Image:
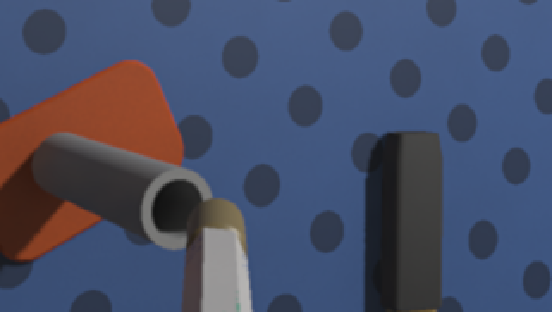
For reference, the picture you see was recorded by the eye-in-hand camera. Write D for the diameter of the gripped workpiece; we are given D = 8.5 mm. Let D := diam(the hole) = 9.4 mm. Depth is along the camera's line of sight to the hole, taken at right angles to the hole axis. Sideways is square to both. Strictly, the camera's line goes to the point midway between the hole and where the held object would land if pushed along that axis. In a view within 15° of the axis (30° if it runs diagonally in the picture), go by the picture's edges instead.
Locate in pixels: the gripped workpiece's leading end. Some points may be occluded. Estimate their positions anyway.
x=215, y=224
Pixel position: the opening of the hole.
x=177, y=208
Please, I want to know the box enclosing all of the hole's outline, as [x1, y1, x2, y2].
[151, 179, 203, 238]
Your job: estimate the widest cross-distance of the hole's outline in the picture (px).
60
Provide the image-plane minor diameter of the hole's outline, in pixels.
51
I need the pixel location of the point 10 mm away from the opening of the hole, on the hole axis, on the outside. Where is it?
x=204, y=219
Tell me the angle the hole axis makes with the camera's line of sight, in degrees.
26
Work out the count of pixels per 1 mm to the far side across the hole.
5.6
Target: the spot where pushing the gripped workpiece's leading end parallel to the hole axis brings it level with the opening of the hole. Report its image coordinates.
x=176, y=209
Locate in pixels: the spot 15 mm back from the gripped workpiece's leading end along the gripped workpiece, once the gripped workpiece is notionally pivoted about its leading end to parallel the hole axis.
x=263, y=243
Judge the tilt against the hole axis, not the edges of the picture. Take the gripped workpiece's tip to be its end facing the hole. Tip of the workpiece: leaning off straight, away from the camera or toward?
Away
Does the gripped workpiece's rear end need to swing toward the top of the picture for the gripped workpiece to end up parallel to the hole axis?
yes
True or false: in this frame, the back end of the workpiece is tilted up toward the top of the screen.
False
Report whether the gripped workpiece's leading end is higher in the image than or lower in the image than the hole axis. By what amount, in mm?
0.1 mm lower
